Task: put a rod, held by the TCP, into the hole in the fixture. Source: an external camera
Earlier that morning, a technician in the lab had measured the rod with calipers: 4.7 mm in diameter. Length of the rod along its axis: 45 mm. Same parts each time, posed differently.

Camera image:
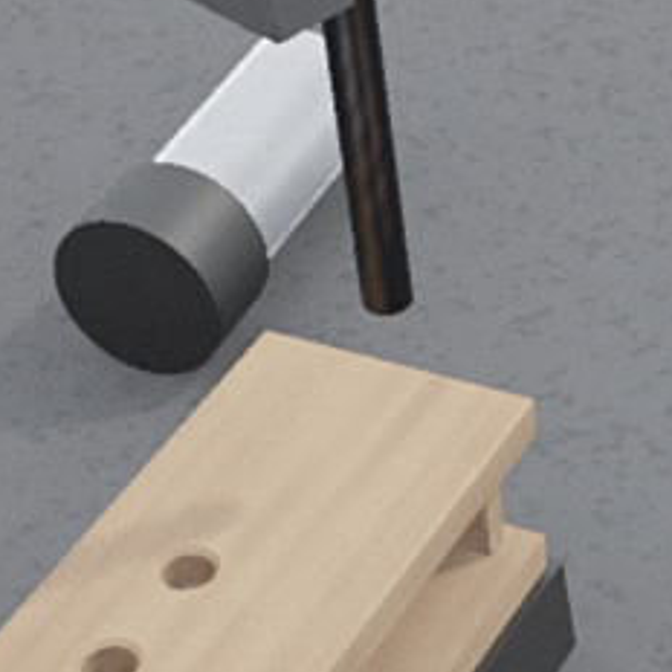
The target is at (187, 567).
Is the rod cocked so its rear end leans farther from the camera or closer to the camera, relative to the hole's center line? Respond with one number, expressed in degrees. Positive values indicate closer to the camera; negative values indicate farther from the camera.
2
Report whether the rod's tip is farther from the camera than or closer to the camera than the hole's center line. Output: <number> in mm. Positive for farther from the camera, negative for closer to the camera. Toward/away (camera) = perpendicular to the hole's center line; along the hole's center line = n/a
11.4
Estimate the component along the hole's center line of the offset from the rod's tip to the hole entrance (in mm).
17.8 mm

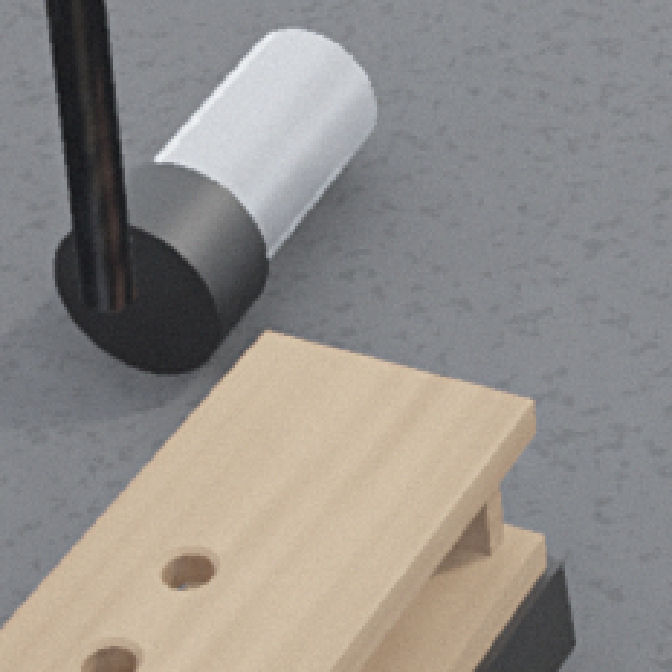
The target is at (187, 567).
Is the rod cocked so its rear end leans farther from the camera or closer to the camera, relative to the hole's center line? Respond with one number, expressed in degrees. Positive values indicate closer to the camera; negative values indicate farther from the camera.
-4
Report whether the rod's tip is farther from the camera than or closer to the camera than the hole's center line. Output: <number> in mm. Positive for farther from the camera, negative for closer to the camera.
3.1
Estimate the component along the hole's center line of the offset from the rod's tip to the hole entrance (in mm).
28.4 mm

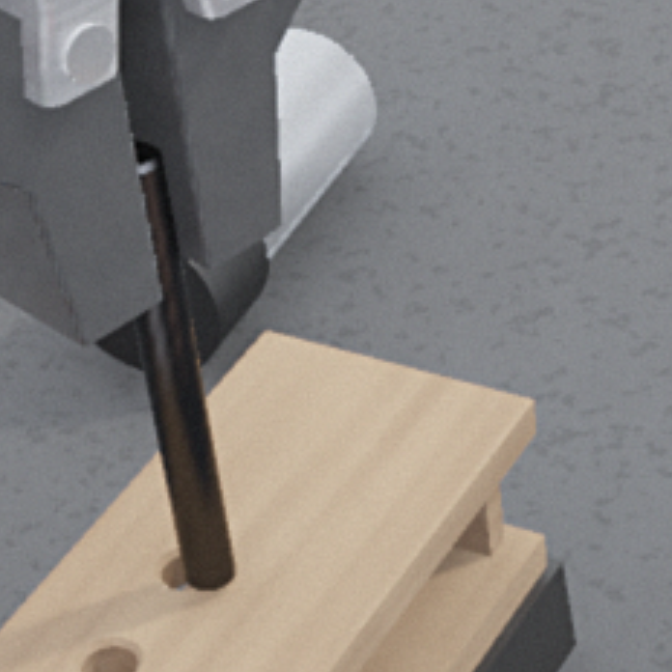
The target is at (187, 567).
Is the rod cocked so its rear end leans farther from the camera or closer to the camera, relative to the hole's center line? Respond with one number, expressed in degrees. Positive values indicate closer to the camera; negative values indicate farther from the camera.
0
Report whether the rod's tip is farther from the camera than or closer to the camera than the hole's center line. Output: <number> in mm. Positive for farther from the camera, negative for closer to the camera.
-2.5
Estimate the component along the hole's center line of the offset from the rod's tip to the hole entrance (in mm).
0.6 mm

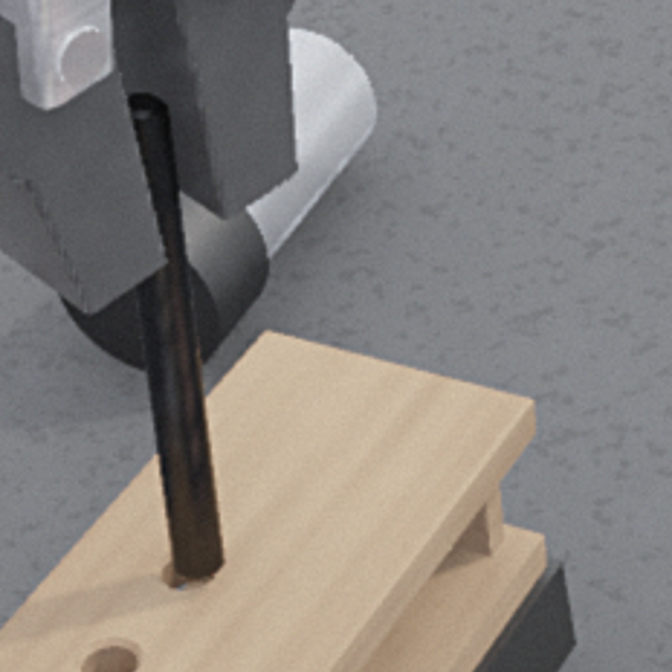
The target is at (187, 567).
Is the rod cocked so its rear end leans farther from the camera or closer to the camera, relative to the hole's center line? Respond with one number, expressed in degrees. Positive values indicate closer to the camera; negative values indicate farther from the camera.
-8
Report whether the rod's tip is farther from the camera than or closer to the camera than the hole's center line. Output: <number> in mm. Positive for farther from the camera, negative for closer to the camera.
-1.8
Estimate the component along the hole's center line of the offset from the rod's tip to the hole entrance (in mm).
1.3 mm

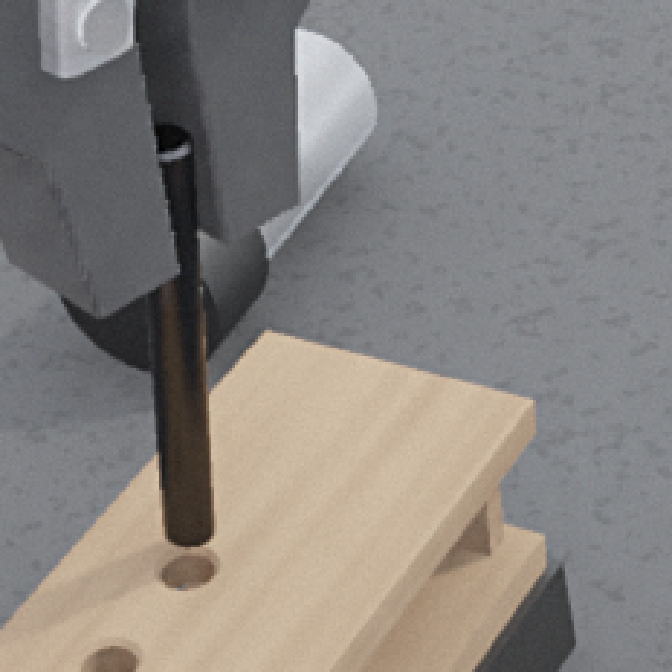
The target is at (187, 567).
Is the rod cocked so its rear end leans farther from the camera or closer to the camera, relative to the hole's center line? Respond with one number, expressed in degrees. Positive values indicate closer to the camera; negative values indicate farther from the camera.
6
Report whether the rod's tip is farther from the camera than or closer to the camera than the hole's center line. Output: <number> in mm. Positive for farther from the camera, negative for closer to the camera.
2.5
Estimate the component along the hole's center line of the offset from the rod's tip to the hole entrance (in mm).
1.9 mm

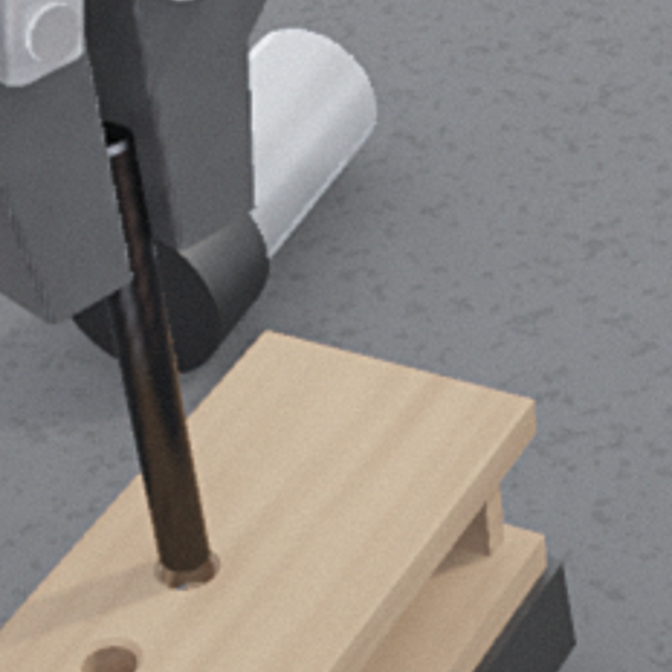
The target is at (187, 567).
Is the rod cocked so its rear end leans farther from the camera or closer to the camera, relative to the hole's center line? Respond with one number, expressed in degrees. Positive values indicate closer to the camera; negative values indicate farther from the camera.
0
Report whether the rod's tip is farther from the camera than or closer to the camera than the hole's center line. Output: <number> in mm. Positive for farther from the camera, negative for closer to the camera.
0.0
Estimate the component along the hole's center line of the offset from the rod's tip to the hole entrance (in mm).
1.2 mm

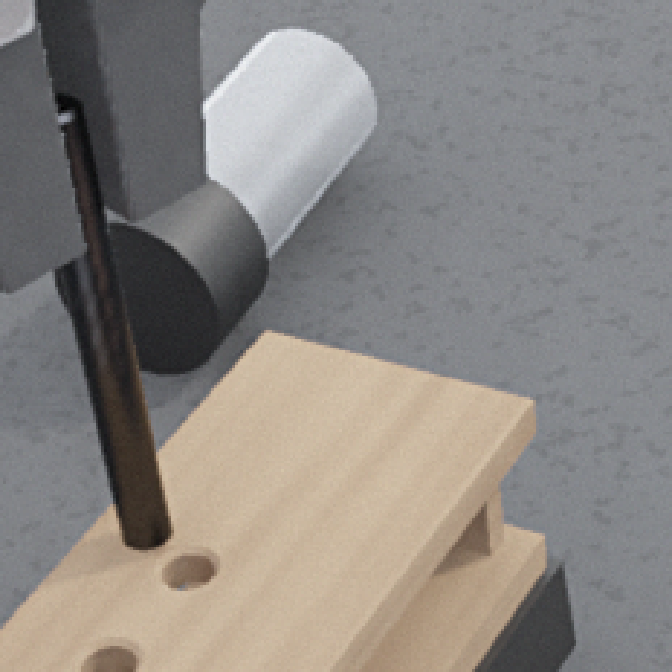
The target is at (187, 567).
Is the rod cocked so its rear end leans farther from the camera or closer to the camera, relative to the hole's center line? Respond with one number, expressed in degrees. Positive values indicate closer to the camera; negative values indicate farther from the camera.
-3
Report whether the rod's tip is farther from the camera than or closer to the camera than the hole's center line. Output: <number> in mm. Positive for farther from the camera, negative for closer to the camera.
4.8
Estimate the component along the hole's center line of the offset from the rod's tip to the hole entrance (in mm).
0.3 mm

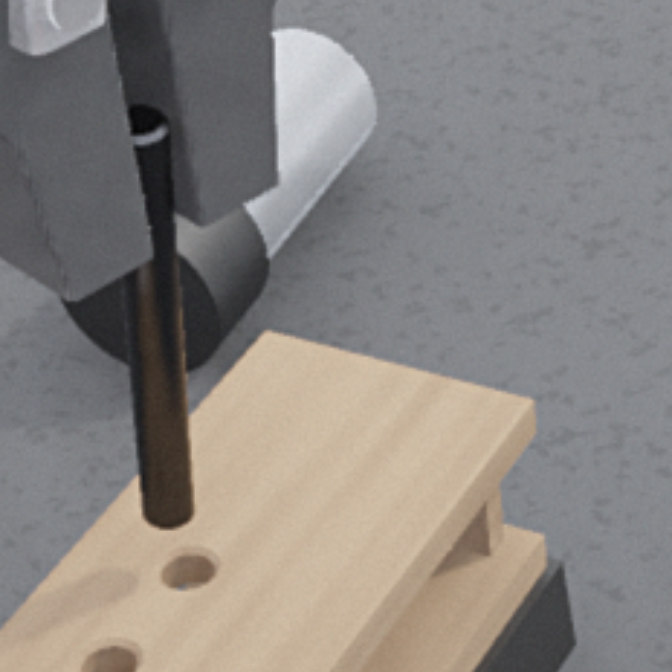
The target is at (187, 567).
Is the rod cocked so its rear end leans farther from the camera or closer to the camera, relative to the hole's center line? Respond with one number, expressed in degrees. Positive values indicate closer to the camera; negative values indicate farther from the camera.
8
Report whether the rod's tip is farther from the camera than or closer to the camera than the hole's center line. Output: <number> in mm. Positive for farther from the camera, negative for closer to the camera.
1.1
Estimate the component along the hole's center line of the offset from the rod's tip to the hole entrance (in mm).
5.7 mm
